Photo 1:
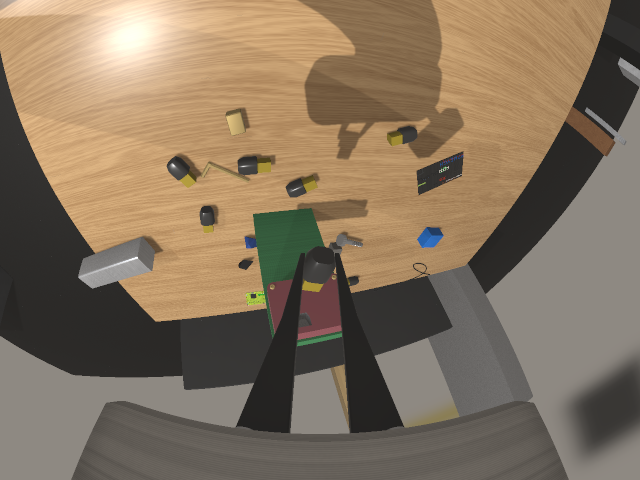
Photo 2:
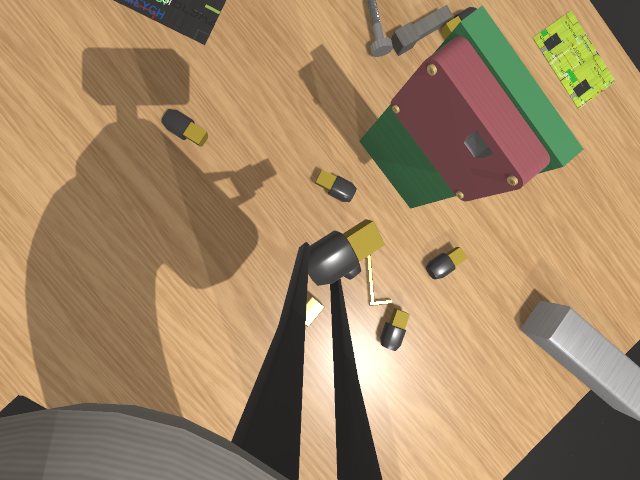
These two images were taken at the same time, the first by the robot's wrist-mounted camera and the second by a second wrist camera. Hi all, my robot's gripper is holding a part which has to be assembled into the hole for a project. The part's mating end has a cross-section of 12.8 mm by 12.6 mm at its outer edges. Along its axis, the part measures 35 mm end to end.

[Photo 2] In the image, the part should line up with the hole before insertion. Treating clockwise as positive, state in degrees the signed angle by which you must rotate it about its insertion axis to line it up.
-15°
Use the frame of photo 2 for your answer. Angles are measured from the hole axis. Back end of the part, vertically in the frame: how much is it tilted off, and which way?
6°, up
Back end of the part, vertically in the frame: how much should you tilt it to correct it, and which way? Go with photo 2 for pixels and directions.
6°, down
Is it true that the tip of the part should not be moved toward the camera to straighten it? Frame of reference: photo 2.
No
